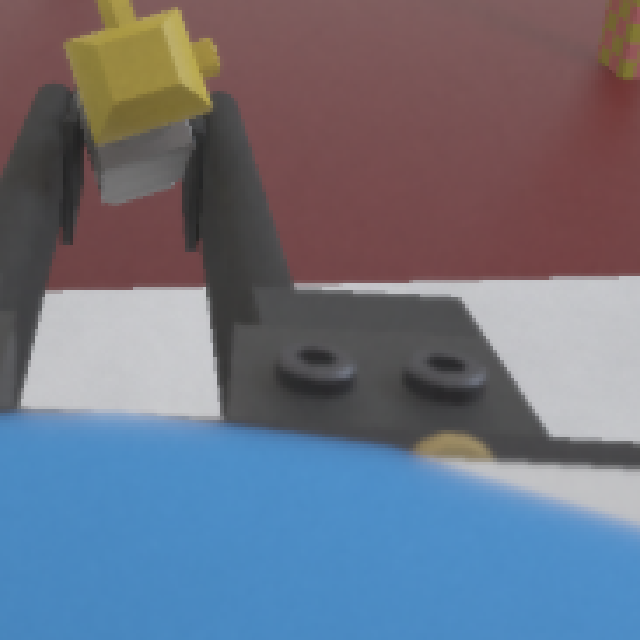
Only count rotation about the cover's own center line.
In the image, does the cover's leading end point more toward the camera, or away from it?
Away
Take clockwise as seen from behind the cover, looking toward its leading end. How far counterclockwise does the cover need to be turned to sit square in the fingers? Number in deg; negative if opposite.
-20
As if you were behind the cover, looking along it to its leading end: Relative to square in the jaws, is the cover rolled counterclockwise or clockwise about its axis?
Counterclockwise
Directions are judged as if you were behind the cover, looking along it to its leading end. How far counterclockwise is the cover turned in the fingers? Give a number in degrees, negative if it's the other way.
+20
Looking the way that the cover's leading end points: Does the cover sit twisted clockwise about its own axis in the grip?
No
